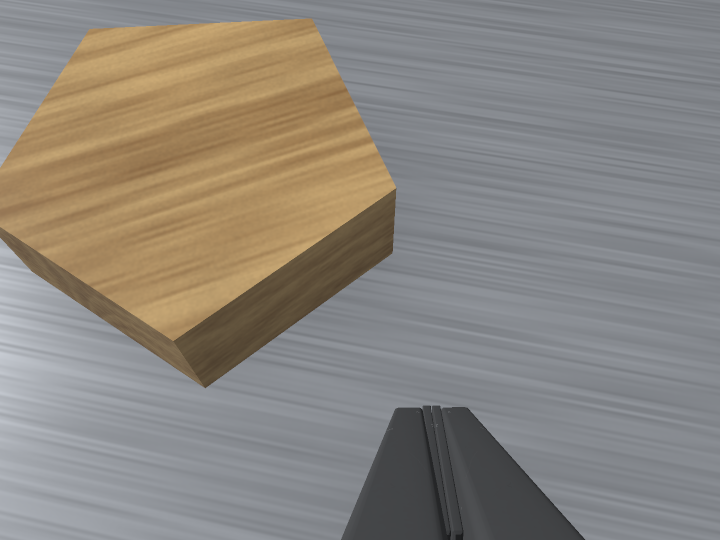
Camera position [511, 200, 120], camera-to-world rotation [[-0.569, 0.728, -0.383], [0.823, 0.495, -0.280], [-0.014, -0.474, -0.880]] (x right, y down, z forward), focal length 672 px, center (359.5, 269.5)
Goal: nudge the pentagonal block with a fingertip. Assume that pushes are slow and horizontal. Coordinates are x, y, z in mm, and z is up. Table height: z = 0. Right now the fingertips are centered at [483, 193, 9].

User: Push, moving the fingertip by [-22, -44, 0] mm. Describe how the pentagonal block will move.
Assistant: It slides, and turns counterclockwise by about 10° (seen from above).

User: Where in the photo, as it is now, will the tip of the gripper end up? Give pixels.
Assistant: [299, 221]
